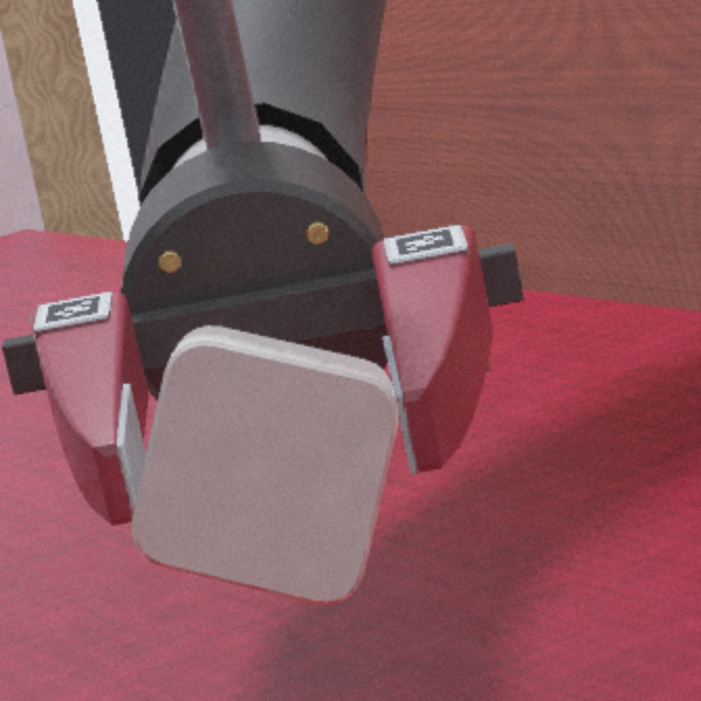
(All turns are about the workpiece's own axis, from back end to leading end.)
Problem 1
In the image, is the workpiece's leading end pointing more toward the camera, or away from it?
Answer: toward
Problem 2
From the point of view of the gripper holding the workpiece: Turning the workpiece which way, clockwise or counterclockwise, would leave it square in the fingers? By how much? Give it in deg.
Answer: clockwise, 24°
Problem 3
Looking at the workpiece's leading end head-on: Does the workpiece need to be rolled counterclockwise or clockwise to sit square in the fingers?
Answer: counterclockwise
